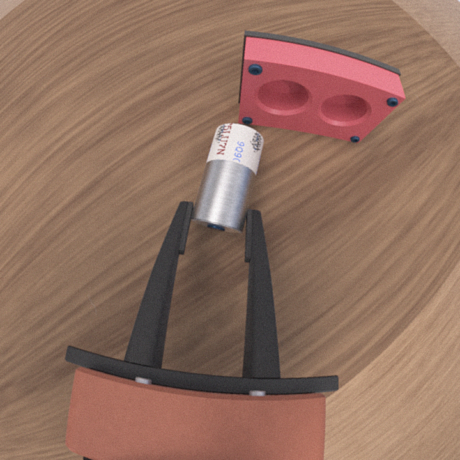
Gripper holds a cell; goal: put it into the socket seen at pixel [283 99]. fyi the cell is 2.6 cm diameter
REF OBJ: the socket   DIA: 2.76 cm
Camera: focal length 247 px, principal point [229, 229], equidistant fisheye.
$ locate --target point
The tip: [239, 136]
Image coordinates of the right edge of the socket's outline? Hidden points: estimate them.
[308, 101]
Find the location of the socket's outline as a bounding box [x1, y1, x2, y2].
[257, 82, 308, 113]
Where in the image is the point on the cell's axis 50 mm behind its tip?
[216, 226]
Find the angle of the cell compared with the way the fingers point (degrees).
31 deg
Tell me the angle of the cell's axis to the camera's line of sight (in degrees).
62 deg
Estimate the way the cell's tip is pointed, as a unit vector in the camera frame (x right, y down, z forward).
[0.24, -0.96, 0.11]
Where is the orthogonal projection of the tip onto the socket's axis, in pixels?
[282, 131]
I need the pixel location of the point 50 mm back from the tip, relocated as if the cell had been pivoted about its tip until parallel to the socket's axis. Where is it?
[231, 229]
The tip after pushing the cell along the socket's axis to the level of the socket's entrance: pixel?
[242, 105]
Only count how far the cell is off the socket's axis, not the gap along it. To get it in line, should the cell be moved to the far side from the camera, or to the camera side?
To the camera side, 8.5 mm.
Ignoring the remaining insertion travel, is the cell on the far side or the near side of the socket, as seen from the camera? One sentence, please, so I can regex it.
It is on the far side.
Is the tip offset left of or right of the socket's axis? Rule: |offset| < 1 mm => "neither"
left
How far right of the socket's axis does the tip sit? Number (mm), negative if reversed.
-22.0
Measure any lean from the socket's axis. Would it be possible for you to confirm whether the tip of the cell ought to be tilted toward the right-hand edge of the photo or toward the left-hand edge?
It ought to be tilted toward the left-hand edge.
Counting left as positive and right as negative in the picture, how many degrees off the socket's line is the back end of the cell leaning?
8°
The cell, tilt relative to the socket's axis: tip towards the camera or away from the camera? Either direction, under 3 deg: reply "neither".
neither
